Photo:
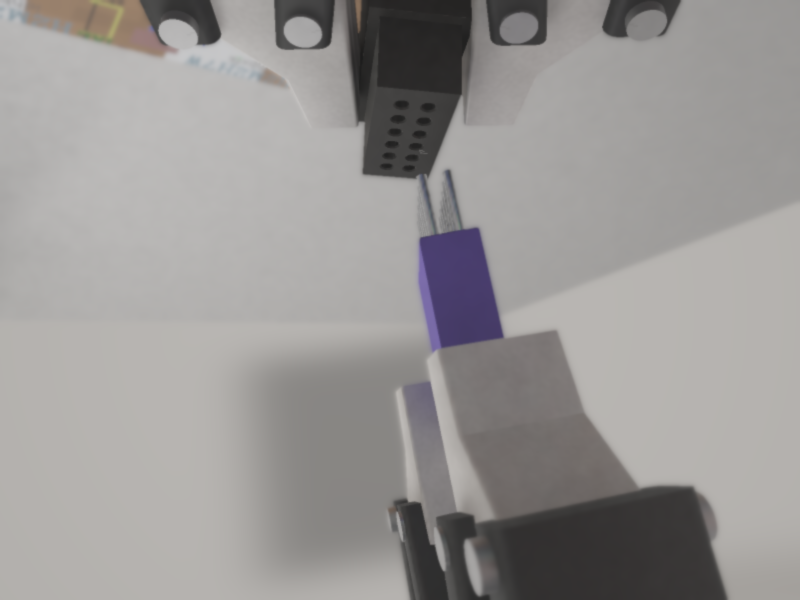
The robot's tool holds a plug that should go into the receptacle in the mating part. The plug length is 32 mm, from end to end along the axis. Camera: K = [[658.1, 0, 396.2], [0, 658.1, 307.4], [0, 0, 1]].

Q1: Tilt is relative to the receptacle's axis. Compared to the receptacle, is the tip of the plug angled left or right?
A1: Left.
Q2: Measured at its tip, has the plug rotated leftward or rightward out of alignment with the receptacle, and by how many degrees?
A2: Leftward, 12°
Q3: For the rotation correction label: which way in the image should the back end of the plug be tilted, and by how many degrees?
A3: Left, 12°
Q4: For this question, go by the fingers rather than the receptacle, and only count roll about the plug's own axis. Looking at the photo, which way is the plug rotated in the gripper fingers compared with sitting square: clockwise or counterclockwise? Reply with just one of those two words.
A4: counterclockwise
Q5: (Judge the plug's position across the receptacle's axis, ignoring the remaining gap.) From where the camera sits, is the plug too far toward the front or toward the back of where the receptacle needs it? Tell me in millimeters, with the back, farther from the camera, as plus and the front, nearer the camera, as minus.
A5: +6.1 mm
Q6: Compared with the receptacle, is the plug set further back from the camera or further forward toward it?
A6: Further back
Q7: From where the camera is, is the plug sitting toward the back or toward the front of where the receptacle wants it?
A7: back
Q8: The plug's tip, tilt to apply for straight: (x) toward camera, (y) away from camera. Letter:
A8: y
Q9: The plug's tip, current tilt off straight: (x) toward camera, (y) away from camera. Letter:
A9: x
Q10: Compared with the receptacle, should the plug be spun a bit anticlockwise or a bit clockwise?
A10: clockwise
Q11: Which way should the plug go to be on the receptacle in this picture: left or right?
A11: left
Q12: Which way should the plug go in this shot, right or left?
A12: It should go left.
